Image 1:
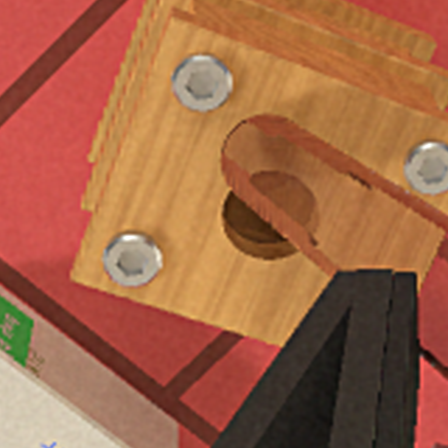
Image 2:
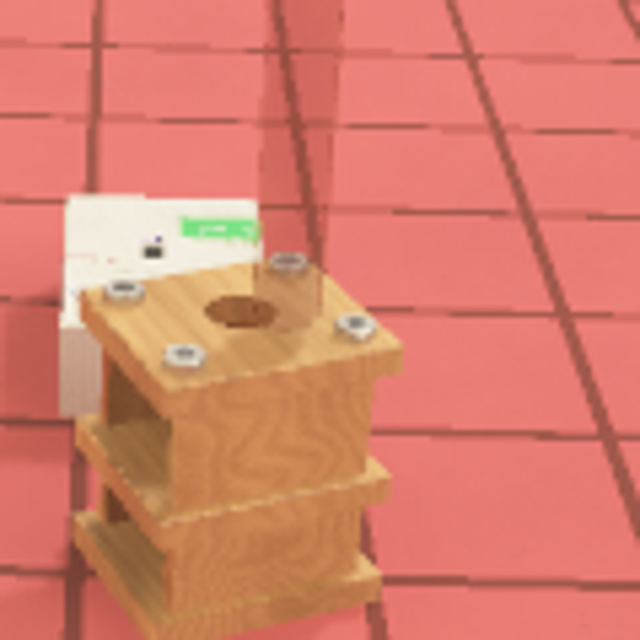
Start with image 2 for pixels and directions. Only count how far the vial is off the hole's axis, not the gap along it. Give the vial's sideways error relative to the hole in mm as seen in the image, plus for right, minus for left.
+6.8 mm

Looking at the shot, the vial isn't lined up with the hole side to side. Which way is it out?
Right

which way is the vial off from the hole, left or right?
right

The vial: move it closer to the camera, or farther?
Farther

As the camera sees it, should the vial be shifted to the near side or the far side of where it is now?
the far side

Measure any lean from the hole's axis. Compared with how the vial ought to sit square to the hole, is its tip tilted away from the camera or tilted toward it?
Away from the camera
